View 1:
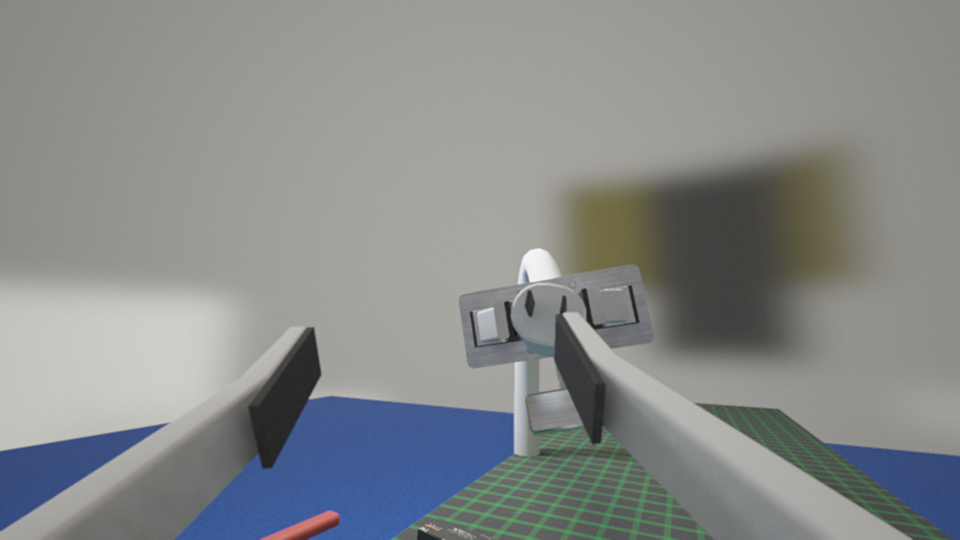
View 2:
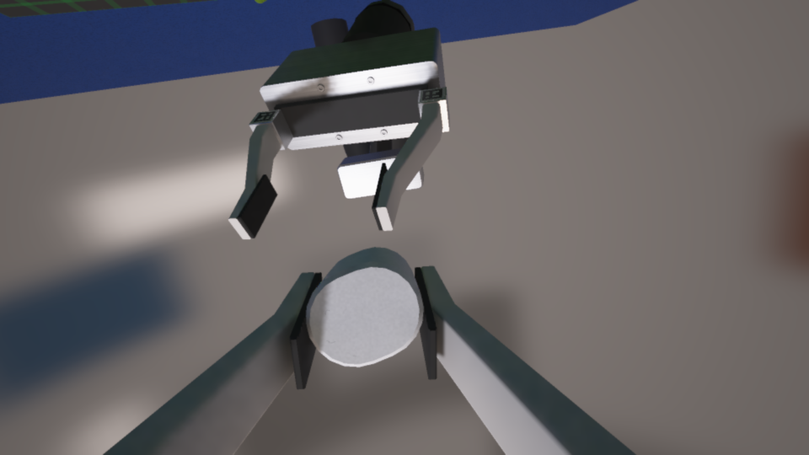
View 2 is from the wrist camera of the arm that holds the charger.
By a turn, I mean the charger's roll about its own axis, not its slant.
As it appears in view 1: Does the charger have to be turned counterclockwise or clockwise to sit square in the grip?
counterclockwise
